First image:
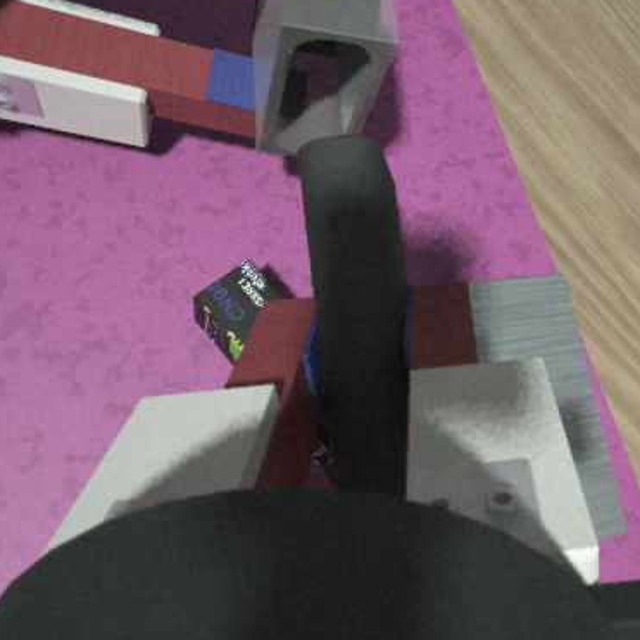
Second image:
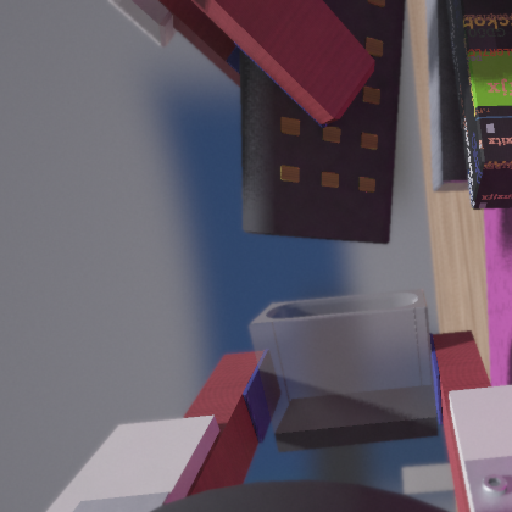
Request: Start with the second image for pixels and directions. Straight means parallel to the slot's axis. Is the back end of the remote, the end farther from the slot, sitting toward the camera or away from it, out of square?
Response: Away from it
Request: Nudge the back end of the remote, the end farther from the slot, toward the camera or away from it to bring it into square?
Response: Toward the camera
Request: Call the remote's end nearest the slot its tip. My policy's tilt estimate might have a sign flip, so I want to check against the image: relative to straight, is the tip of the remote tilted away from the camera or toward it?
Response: The tip is tilted toward the camera.
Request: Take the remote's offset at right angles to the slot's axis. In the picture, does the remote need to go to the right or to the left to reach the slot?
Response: It needs to go to the right.
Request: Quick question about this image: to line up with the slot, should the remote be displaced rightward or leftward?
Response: It should be displaced rightward.
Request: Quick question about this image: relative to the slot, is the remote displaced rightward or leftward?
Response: It's displaced leftward.
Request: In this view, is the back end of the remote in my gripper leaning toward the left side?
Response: No
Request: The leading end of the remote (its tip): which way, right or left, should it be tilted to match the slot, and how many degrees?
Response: Right, 11°
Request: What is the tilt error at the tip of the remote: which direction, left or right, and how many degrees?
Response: Left, 11°
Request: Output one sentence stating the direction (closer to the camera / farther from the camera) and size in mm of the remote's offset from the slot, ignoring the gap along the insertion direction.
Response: The remote is 5.9 mm farther from the camera.
